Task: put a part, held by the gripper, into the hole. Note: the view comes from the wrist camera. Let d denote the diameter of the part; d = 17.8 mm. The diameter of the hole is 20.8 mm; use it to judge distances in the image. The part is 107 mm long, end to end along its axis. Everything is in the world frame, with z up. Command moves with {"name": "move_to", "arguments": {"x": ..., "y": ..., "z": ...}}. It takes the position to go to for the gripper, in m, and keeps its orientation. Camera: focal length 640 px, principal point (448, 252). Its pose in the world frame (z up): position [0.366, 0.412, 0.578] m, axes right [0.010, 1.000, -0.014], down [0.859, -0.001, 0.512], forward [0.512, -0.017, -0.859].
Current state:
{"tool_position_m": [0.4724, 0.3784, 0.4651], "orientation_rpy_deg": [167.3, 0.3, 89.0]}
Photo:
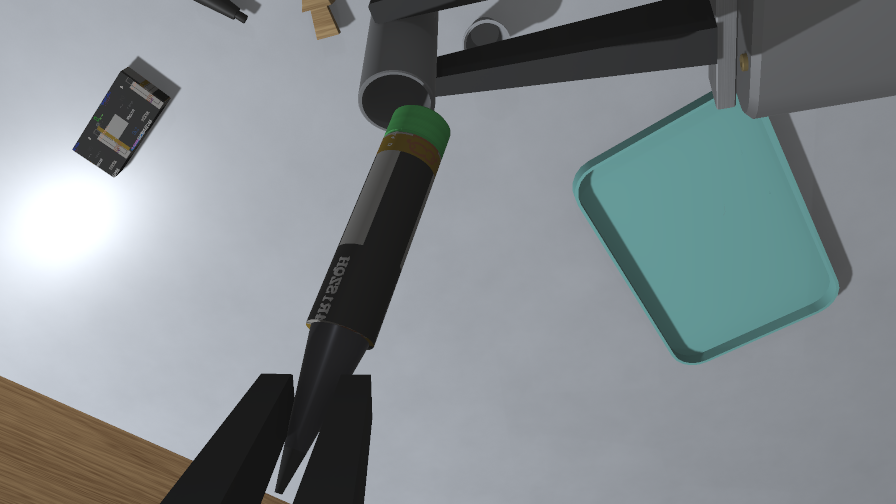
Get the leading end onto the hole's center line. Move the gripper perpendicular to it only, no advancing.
{"name": "move_to", "arguments": {"x": 0.4716, "y": 0.3703, "z": 0.4654}}
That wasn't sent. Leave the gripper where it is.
{"name": "move_to", "arguments": {"x": 0.4724, "y": 0.3784, "z": 0.4651}}
